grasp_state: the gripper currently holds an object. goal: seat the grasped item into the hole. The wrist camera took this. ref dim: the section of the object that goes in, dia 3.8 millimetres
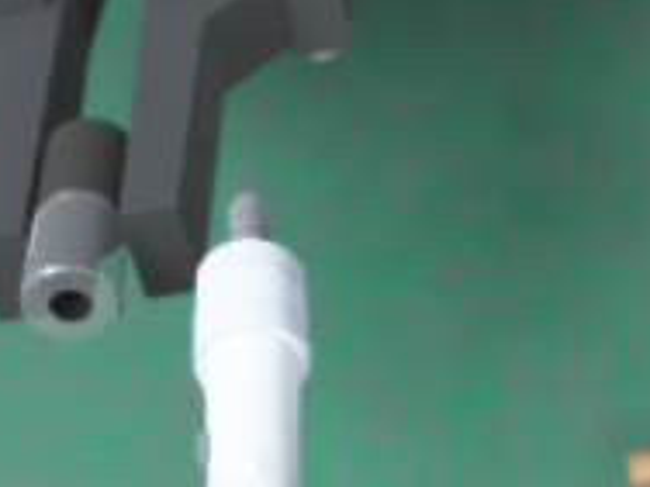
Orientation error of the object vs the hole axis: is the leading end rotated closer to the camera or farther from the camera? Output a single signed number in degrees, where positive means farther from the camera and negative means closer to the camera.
0
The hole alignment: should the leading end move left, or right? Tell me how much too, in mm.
Left, 16.2 mm
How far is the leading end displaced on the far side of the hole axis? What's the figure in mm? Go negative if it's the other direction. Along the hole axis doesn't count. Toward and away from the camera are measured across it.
-14.3
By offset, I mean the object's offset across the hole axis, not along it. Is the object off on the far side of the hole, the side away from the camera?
No
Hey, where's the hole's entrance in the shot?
(70, 306)
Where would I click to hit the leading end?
(249, 205)
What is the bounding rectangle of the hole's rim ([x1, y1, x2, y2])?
[48, 289, 92, 322]
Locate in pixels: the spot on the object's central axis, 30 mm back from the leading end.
(254, 468)
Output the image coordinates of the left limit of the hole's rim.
(48, 304)
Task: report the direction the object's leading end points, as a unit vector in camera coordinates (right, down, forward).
[-0.01, -0.51, 0.86]
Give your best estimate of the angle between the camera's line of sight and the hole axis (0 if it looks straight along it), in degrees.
45°
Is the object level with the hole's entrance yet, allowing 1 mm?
Yes
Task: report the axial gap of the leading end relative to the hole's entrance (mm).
0.2 mm
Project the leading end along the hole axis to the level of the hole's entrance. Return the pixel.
(249, 204)
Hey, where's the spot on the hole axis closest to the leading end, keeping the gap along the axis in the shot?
(70, 307)
